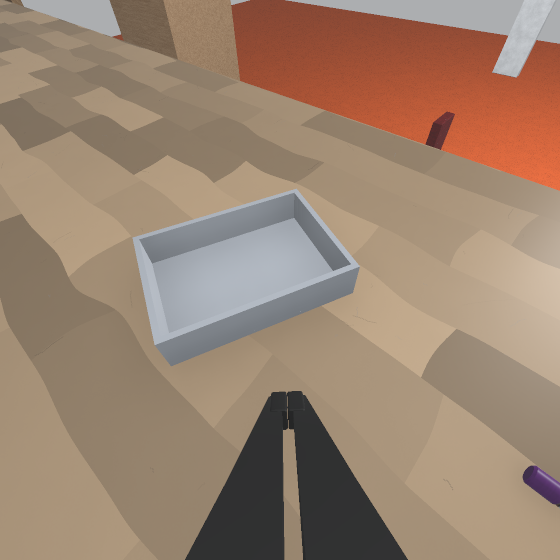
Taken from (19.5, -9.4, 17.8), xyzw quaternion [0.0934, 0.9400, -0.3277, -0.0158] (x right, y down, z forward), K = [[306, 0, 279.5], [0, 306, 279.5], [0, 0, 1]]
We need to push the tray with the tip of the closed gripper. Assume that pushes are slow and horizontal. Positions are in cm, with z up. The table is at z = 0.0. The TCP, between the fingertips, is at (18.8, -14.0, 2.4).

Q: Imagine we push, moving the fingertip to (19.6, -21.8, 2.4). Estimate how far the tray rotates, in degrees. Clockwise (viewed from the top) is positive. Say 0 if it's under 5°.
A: 0

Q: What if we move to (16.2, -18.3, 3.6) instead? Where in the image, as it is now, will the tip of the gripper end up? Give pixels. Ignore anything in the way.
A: (318, 304)

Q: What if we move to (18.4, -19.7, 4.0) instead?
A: (273, 288)
